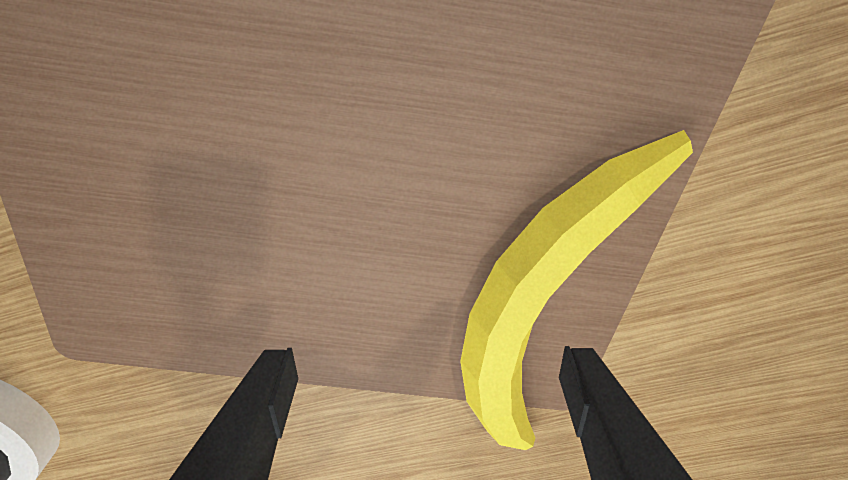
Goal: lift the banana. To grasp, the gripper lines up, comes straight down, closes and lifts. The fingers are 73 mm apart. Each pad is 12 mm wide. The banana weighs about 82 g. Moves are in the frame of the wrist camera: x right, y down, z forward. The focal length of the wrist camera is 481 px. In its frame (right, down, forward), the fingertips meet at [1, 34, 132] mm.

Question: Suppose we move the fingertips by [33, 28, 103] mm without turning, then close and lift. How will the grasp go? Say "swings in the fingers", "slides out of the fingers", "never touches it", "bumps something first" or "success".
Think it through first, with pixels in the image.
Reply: Open fingertips: [419, 365] and [568, 364]
Their height above the table: 9 mm
Way in: clear.
The fingers overlap it by 16 mm from their tips.
Width at the pads: 30 mm
Once gripped, the pads press on it about 5° from head-on.
Weight: about 82 g
Center of mass: [524, 321], 33 mm horizontally from the middle of where it's gripped
The pads can hold that.
Answer: success

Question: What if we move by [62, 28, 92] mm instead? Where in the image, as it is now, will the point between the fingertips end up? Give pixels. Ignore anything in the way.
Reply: [558, 372]

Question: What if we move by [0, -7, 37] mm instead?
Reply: [427, 315]

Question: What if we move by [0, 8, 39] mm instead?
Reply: [428, 357]

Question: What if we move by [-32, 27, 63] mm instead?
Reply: [348, 389]
